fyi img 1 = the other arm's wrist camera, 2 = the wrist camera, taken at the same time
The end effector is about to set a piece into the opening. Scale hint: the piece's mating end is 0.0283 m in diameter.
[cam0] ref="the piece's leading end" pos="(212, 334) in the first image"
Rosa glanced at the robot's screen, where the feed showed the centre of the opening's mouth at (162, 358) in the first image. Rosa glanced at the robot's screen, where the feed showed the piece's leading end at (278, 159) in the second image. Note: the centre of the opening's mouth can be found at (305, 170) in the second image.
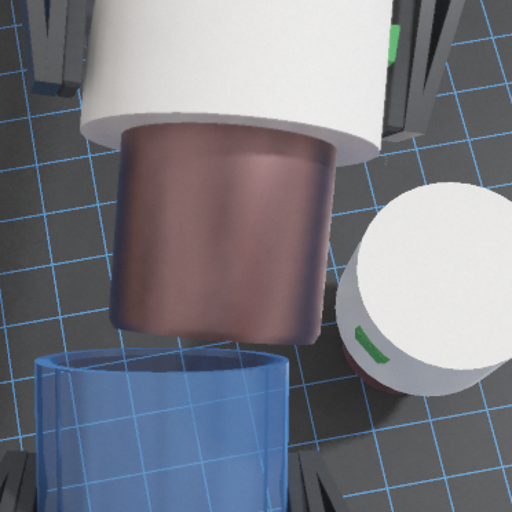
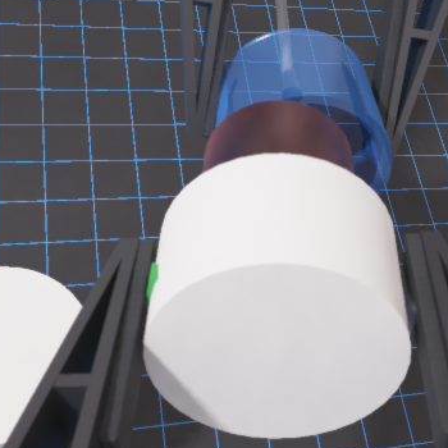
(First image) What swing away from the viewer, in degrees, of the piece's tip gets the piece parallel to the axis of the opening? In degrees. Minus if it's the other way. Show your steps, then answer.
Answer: If it were straight, the piece would be seen about 86° from end-on
It's seen about 87° from end-on
Its rear end leans 87 - 86 = 1° away from the viewer, so its tip points toward the viewer
So: 1
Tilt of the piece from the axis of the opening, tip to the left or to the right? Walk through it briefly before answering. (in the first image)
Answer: Tip at (212, 334)
30 mm back along its center line: (231, 105)
If it were straight, that would be at (213, 103)
The difference has a component of 18.2 px to the right
At about 7.67 px/mm, that's 18.2 / 7.67 = 2.4 mm
Its rear end leans asin(2.4 / 30) = 5° that way, so its tip points to the left
So: Left
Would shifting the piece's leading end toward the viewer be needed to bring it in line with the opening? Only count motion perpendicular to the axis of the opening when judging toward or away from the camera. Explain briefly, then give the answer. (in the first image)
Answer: The first image: tip at (212, 334), opening at (162, 358)
The second image: tip at (278, 159), opening at (305, 170)
Let g be the gap along the axis, d the offset away from the first image's camera, and s the offset to the right in the first image
s ≈ 6.9 mm
In the first image it looks 3.2 mm out along the axis: 0.99 g + 0.1 d = 3.2
In the second image it looks -3.0 mm out along the axis: 0.61 g + 0.73 d - 0.3 s = -3.0
Solving: g = 3.7 mm, d = -4.3 mm
So: No
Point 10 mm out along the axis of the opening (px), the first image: (162, 286)
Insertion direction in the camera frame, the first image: [0.00, 0.99, 0.12]
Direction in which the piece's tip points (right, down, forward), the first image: [-0.08, 0.99, 0.09]
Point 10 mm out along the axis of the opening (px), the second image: (311, 201)
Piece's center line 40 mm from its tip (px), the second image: (277, 316)
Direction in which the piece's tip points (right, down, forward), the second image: [-0.01, -0.60, 0.80]
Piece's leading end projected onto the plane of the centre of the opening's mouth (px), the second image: (276, 147)
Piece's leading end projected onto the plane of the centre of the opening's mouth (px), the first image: (212, 362)
